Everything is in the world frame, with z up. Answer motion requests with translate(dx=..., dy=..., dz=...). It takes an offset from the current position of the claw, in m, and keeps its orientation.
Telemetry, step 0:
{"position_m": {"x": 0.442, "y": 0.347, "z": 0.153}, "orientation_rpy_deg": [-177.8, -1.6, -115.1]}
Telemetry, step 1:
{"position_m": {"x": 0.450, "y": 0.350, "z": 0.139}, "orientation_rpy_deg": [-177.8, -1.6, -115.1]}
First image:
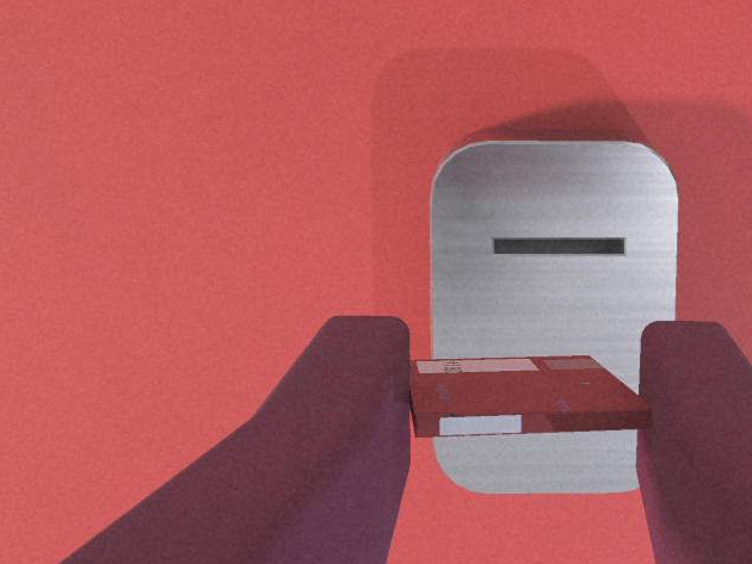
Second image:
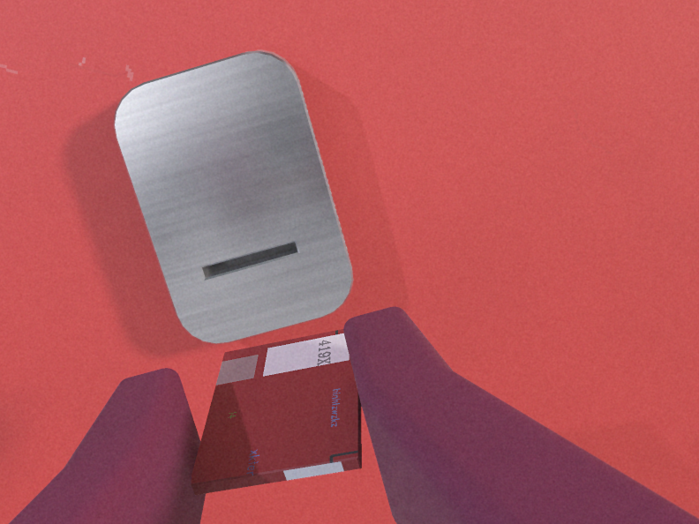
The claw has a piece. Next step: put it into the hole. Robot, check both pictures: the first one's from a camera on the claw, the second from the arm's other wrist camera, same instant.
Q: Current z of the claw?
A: 0.139
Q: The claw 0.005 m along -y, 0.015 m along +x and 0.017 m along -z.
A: translate(dx=0.015, dy=-0.005, dz=-0.017)
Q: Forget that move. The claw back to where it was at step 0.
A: translate(dx=-0.008, dy=-0.003, dz=0.014)
